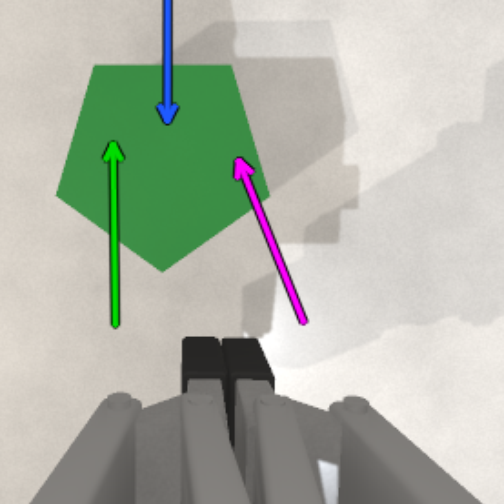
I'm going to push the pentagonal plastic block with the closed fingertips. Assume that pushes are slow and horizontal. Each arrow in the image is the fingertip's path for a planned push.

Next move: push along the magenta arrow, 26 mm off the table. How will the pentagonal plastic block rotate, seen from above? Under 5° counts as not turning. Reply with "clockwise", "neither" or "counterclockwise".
counterclockwise
